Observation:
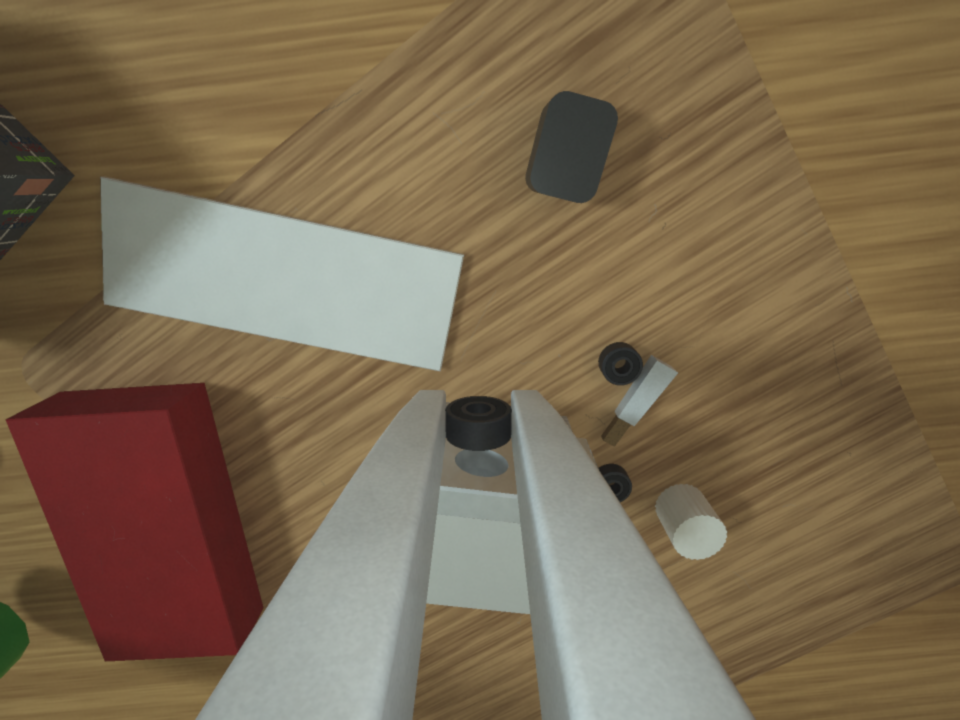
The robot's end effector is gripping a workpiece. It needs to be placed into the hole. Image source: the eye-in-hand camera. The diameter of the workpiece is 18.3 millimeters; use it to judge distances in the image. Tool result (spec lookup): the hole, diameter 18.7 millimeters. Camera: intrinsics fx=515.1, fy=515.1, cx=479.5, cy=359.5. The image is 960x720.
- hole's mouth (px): (481, 461)
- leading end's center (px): (478, 434)
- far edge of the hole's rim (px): (483, 448)
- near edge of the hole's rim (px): (479, 476)
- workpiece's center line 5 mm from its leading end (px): (478, 418)
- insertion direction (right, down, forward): [-0.13, 0.94, 0.33]
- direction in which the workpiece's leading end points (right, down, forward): [0.00, 0.95, 0.33]
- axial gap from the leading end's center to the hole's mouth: 24.4 mm
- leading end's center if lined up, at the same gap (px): (491, 397)
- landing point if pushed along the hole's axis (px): (467, 508)
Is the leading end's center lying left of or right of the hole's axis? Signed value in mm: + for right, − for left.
-2.2
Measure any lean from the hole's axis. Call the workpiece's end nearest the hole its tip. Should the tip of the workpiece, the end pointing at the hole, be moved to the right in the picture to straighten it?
No
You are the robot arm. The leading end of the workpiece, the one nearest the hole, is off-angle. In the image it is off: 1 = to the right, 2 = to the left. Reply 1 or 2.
1
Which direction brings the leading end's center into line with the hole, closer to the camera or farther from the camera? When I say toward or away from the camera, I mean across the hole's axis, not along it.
farther
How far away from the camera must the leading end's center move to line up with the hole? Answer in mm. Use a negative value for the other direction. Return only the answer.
27.5
